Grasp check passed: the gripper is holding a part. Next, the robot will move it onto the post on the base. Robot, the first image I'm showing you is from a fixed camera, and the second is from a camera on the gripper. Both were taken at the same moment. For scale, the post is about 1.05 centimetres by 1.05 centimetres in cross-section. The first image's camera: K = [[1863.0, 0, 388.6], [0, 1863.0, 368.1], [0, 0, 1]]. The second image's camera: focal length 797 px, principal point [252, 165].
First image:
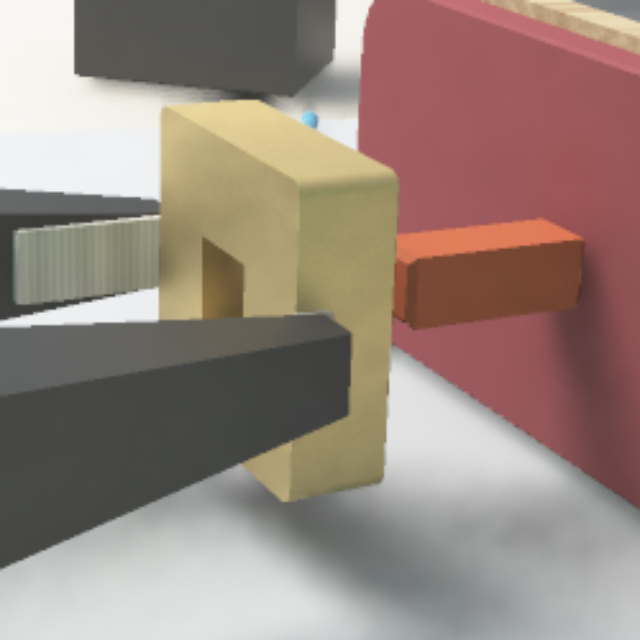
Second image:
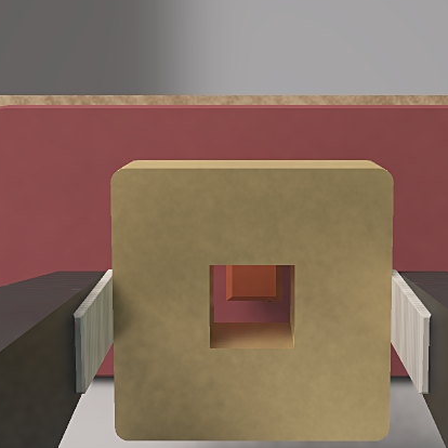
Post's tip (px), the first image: [391, 283]
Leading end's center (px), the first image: [315, 285]
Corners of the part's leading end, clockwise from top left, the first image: [251, 95], [401, 172], [384, 489], [244, 377]
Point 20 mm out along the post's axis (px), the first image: [262, 299]
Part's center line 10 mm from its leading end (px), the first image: [249, 293]
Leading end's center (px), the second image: [252, 284]
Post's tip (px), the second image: [254, 275]
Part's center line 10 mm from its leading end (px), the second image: [252, 300]
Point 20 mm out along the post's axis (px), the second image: [254, 303]
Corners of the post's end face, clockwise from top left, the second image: [231, 253], [276, 253], [275, 296], [232, 296]
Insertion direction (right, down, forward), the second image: [0.00, -0.09, 1.00]
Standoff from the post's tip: 11.8 mm
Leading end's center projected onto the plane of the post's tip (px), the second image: [252, 269]
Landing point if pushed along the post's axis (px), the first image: [390, 276]
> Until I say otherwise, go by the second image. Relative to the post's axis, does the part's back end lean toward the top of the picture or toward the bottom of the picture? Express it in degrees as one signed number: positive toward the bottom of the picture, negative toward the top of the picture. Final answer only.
0
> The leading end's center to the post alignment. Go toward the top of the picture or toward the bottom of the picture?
Down
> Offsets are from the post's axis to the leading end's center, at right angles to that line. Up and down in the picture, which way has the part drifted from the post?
Up
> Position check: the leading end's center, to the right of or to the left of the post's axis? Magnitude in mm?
0.3 mm left
